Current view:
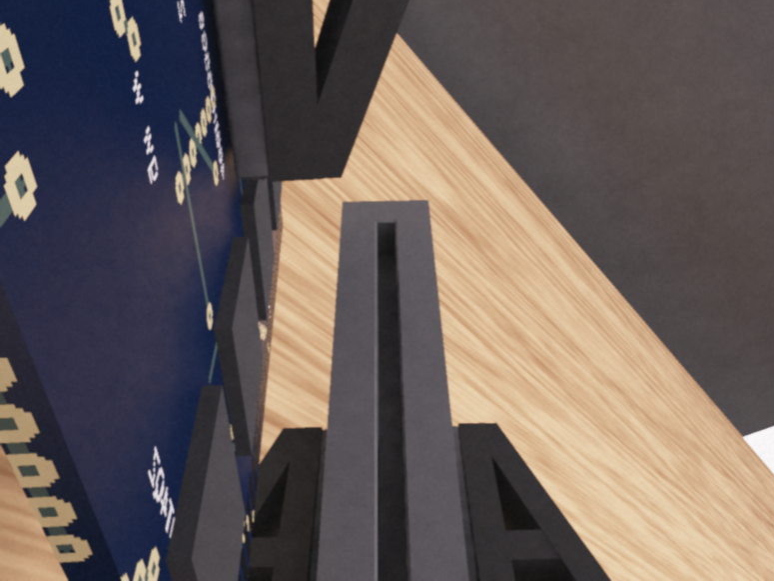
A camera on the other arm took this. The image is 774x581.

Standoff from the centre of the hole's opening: 0.3 cm
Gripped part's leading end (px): (256, 405)
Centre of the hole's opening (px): (389, 410)
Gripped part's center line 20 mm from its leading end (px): (230, 218)
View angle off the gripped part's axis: 44°

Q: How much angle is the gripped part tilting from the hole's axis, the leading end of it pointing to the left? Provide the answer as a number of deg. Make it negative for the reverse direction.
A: 3

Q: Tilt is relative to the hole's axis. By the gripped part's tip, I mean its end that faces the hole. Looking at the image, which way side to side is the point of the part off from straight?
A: Left

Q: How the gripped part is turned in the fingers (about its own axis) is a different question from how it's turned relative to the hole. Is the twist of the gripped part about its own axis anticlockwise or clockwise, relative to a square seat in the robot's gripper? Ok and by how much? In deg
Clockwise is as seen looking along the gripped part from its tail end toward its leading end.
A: 5° clockwise
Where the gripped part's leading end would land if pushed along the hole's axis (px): (261, 428)

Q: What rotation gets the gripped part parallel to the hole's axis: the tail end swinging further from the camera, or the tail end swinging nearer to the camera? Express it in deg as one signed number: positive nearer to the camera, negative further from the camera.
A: 4

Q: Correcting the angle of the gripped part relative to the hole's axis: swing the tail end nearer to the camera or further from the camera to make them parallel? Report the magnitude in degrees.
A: 4° nearer

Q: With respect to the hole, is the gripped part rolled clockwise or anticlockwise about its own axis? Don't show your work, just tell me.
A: Anticlockwise

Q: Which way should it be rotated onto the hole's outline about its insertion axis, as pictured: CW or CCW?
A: CW
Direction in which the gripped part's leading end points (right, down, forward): [-0.03, 0.80, 0.59]
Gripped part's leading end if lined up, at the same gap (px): (388, 387)
